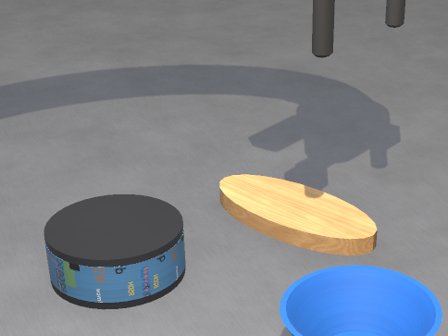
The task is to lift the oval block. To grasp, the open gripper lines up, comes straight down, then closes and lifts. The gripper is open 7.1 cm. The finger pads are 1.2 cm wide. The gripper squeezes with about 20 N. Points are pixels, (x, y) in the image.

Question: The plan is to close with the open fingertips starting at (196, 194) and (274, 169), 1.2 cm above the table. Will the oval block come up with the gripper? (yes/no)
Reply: no
